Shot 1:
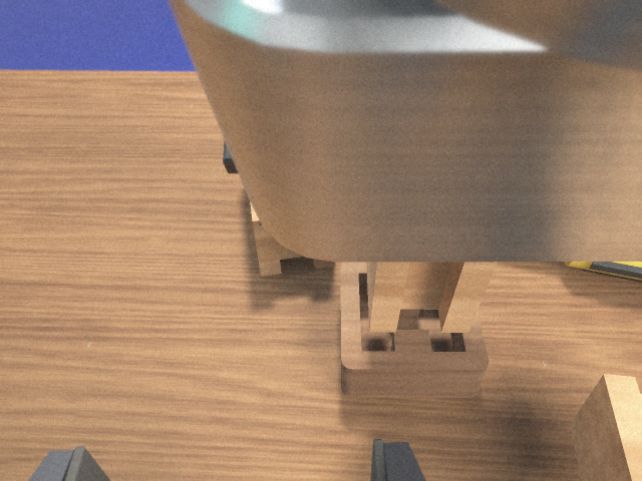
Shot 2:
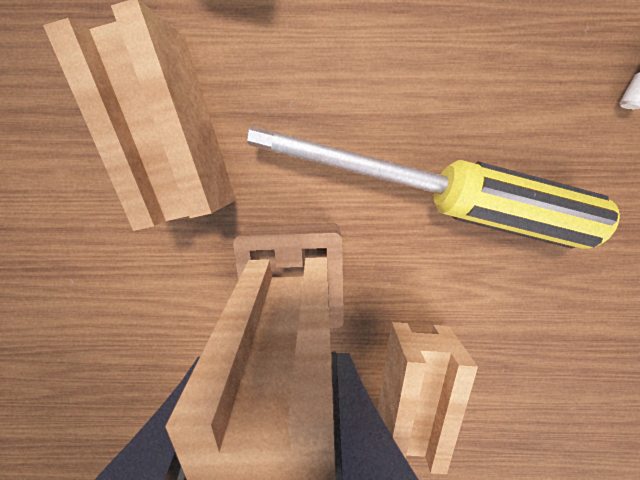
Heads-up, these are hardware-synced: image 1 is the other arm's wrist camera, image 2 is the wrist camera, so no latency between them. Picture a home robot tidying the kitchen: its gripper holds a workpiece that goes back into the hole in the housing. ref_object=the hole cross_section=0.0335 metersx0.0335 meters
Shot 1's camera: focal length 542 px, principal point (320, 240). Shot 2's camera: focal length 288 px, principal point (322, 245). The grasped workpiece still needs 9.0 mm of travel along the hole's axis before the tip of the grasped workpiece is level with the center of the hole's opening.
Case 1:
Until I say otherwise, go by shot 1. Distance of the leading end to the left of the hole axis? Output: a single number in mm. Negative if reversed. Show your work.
Leading end at (414, 290), hole at (408, 309)
Gap along the axis ≈ 9.0 mm
Pushed straight in, it lands at (411, 307)
Its miss has a component of 2.6 px to the right
Scale that way ≈ 2.96 px/mm
Offset = 2.6 / 2.96 = 0.9 mm
Answer: -0.9

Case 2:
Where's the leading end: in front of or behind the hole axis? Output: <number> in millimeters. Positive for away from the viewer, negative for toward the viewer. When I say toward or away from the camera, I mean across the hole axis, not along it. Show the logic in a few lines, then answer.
Shot 1: leading end at (414, 290), hole at (408, 309)
Shot 2: leading end at (290, 291), hole at (290, 284)
Let g be the gap along the axis, d the offset away from shot 1's camera, and s the offset to the right in shot 1
s ≈ 0.9 mm
In shot 1 it looks 6.4 mm out along the axis: 0.61 g + 0.79 d = 6.4
In shot 2 it looks 2.9 mm out along the axis: 0.45 g - 0.89 d - 0.08 s = 2.9
Solving: g = 9.0 mm, d = 1.2 mm
Answer: 1.2

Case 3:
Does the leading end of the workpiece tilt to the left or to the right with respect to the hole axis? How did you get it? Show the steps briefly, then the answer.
Leading end at (414, 290)
10 mm back along its center line: (418, 273)
If it were straight, that would be at (417, 270)
The difference has a component of 1.1 px to the right
At about 3.19 px/mm, that's 1.1 / 3.19 = 0.3 mm
Its tail end leans asin(0.3 / 10) = 2° that way, so its leading end points to the left
Answer: left

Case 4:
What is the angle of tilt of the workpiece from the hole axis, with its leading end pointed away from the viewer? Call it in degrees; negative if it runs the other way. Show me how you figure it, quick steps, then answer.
If it were straight, the workpiece would be seen about 40° from end-on
It's seen about 34° from end-on
Its tail end leans 40 - 34 = 6° toward the viewer, so its leading end points away from the viewer
Answer: 6
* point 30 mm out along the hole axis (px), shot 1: (417, 249)
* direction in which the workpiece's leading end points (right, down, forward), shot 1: [0.02, 0.62, 0.79]
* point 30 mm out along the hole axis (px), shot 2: (281, 322)
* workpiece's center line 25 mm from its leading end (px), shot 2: (283, 333)
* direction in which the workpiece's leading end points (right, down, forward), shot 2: [-0.01, -0.41, 0.91]
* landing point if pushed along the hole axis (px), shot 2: (293, 282)
